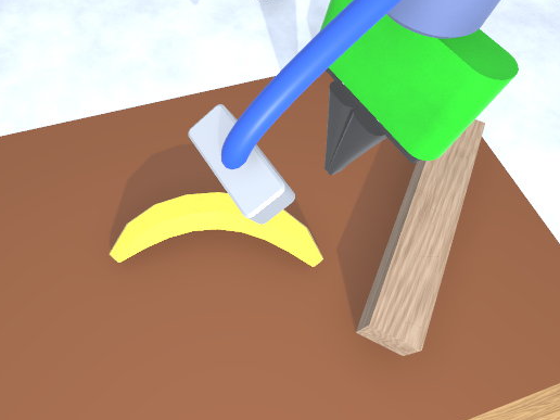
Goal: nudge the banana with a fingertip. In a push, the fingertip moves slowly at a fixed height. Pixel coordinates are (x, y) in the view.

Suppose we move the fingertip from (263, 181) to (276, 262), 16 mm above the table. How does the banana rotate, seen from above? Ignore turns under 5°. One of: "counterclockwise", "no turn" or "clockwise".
clockwise
